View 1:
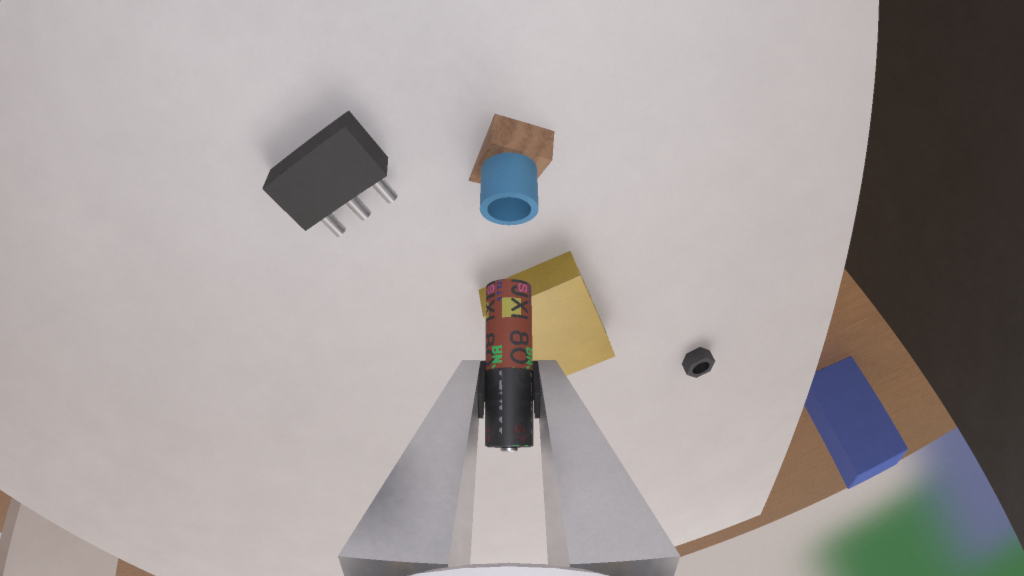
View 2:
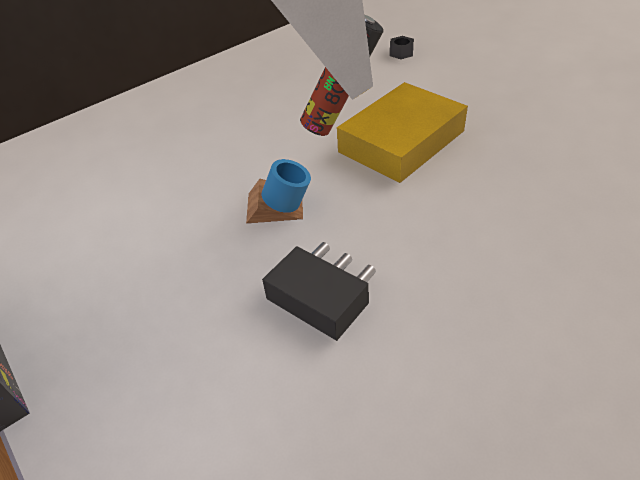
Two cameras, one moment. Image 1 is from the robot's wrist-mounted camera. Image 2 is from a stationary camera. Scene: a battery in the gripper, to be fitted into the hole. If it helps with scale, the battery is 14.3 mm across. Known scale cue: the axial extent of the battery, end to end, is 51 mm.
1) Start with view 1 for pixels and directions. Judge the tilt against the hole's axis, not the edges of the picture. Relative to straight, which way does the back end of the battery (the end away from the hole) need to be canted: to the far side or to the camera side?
Camera side
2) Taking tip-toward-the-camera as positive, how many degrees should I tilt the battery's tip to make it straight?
-5 degrees
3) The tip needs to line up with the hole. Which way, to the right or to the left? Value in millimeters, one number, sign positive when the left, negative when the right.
-0.1
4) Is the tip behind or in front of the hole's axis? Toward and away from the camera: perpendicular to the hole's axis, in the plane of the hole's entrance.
Behind
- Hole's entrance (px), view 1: (509, 209)
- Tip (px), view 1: (508, 286)
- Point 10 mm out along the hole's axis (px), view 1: (509, 235)
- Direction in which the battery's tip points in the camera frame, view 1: [0.00, -0.95, 0.32]
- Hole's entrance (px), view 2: (291, 172)
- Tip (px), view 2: (314, 126)
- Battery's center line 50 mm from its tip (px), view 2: (367, 21)
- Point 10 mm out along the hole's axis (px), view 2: (297, 156)
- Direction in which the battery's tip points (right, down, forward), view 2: [-0.42, 0.68, 0.60]
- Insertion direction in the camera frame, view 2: [-0.34, 0.67, 0.66]
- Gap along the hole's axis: 27.4 mm
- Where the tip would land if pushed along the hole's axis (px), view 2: (295, 172)
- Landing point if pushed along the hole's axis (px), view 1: (508, 213)
